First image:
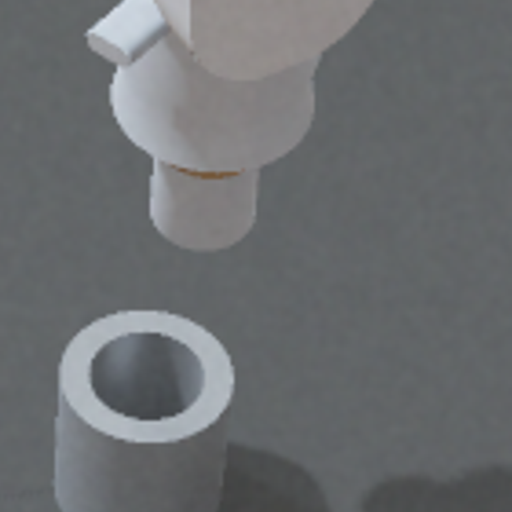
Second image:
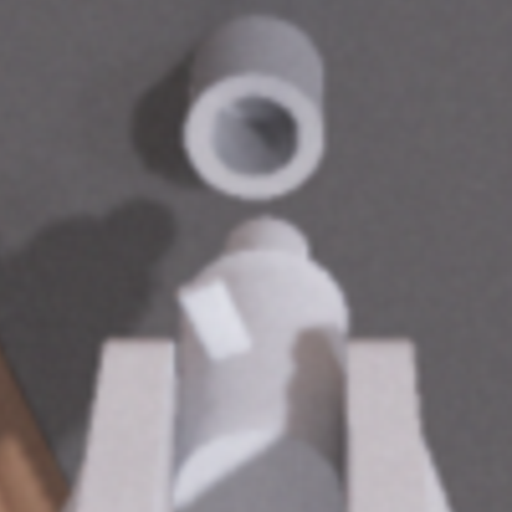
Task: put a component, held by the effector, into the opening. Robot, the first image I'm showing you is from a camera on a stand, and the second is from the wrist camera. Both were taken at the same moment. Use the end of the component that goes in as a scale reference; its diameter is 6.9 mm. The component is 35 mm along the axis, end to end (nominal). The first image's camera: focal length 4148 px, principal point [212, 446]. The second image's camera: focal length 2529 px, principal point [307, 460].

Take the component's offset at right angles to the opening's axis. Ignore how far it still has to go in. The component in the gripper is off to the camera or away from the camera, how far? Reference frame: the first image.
Away from the camera, 3.2 mm.
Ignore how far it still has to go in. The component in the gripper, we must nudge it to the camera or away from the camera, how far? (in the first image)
To the camera, 3.2 mm.
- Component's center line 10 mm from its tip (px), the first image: [212, 106]
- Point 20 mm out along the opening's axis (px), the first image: [163, 171]
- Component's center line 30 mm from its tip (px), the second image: [259, 459]
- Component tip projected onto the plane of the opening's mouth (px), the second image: [268, 179]
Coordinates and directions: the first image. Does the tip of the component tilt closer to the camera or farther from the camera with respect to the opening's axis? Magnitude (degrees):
0°
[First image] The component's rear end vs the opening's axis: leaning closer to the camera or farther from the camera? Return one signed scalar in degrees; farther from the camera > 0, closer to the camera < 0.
0
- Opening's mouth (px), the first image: [146, 375]
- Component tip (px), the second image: [265, 253]
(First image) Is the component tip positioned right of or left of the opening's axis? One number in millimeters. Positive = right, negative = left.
2.7
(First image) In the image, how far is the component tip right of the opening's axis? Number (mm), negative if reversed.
2.7
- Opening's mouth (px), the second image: [254, 137]
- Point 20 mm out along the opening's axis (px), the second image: [250, 253]
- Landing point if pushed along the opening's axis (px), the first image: [190, 343]
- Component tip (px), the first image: [202, 213]
